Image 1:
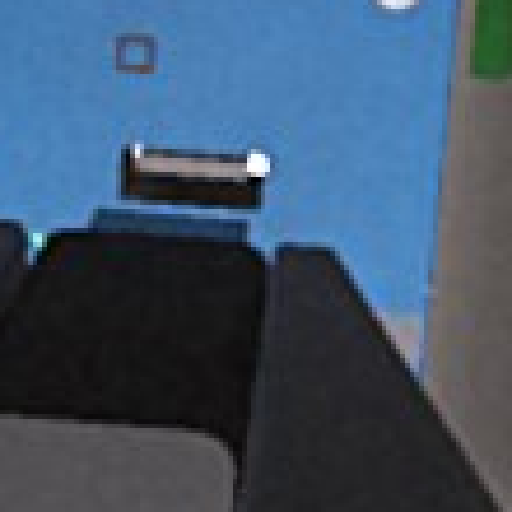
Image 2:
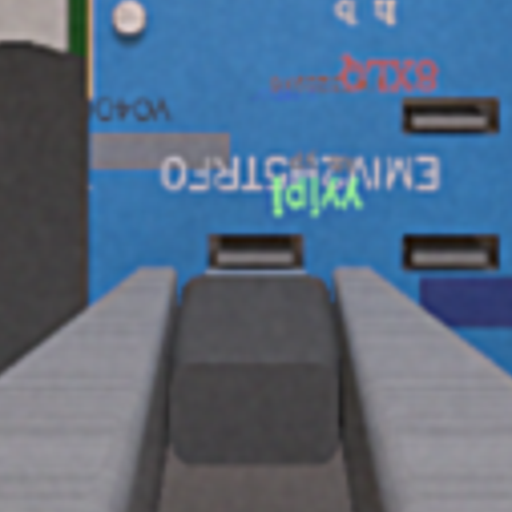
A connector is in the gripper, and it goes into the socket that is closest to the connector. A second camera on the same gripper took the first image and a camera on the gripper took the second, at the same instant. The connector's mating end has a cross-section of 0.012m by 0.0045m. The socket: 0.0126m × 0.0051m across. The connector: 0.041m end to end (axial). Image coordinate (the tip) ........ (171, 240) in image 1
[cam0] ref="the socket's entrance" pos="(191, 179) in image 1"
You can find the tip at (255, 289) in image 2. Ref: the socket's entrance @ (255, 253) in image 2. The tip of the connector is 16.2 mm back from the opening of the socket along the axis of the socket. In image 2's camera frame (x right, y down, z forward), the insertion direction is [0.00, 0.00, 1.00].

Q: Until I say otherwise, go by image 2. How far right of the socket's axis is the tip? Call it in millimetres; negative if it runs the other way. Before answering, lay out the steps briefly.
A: Tip at (255, 289), socket at (255, 253)
Gap along the axis ≈ 16.2 mm
Pushed straight in, it lands at (255, 255)
Its miss has a component of 0.0 px right
Scale that way ≈ 7.74 px/mm
Offset = 0.0 / 7.74 = 0.0 mm
Answer: 0.0
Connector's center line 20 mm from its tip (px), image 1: (139, 344)
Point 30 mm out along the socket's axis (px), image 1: (149, 311)
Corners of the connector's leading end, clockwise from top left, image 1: (95, 206), (250, 219), (246, 274), (92, 261)
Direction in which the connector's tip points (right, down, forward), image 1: [0.03, -0.23, 0.97]
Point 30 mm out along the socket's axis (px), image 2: (255, 321)
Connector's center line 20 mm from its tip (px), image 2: (255, 341)
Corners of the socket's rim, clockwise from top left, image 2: (206, 233), (304, 233), (304, 273), (206, 273)
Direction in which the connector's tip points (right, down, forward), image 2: [0.00, 0.00, 1.00]
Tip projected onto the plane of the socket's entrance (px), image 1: (191, 176)
